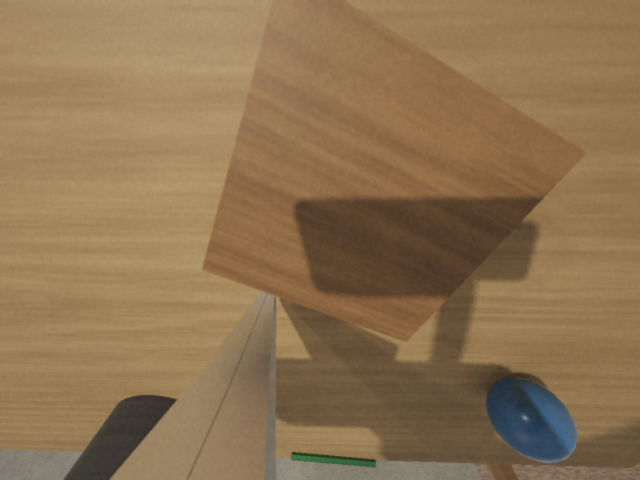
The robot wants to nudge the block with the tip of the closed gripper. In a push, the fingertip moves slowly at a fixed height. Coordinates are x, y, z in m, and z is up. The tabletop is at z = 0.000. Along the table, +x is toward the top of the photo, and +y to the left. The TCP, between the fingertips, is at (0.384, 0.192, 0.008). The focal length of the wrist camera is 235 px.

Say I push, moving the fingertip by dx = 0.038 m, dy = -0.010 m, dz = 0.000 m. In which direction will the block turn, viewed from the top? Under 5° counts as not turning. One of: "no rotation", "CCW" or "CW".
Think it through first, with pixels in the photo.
The push goes from (270, 295) to (288, 214).
In the photo, it goes mostly up.
The center of mass is at (357, 196). Projected to the push's height, it's at (354, 187).
The push's line passes left of the center of mass.
Pushing up, left of the center of mass, turns it clockwise.
Answer: CW

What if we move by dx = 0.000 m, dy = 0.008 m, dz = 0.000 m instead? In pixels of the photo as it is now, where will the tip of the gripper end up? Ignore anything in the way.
(252, 294)

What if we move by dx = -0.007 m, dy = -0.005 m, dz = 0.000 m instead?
(283, 306)

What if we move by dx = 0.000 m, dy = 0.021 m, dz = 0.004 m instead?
(220, 300)
